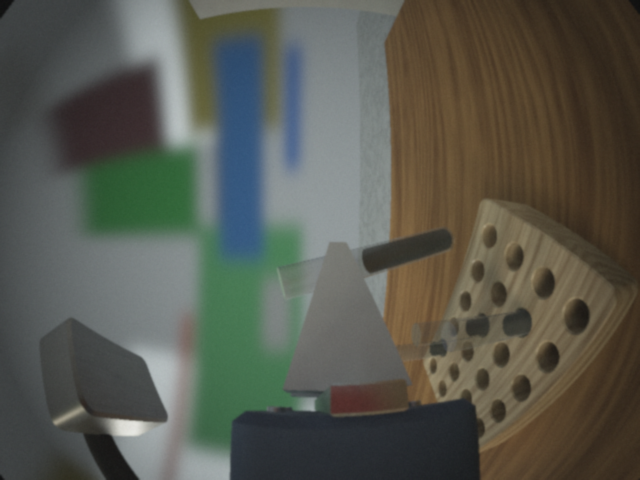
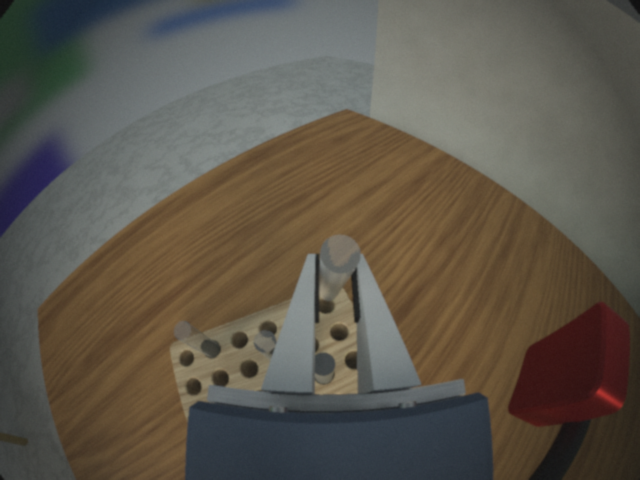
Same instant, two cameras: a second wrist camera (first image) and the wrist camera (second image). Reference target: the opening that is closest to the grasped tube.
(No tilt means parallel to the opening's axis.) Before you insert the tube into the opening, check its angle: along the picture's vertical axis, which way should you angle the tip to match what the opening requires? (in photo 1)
Down

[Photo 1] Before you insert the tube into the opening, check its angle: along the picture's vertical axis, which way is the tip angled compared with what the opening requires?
Up

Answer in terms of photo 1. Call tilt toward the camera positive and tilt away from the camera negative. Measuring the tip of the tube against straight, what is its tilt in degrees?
-13.4°

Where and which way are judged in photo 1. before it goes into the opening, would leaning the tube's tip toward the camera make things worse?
no

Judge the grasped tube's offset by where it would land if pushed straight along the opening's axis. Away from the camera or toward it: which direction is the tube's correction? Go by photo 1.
Away from the camera.

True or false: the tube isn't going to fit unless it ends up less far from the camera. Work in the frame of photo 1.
False

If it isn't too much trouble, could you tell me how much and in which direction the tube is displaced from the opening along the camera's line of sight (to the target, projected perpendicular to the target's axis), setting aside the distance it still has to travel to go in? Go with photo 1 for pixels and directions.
4.5 mm toward the camera

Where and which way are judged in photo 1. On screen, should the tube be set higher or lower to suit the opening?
higher

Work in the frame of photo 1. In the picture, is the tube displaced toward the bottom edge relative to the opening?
Yes
